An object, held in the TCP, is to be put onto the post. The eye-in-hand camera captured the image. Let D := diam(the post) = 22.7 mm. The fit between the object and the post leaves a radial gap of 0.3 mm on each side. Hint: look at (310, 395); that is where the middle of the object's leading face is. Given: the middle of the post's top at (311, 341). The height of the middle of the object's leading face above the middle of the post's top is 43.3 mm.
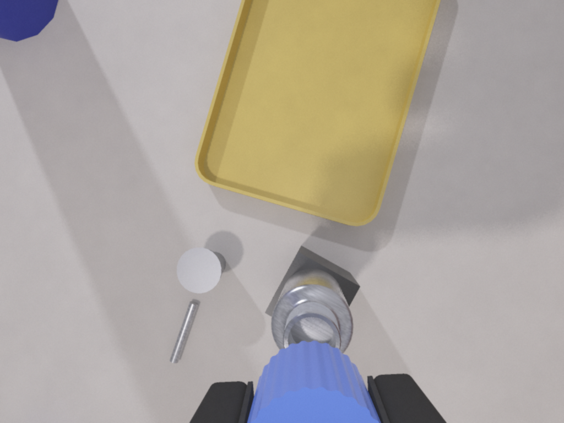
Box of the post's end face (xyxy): [284, 313, 339, 369]
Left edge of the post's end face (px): (283, 340)
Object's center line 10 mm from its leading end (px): (312, 417)
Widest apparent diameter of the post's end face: 57 px
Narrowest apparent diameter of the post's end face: 55 px
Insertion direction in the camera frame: [0.08, 0.03, 1.00]
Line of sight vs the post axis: 19°
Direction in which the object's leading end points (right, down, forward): [0.04, 0.04, 1.00]
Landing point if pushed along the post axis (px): (311, 338)
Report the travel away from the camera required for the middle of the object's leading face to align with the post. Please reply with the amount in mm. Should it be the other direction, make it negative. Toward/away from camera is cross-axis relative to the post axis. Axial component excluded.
1.0
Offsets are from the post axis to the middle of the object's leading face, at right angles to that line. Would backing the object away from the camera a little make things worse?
No
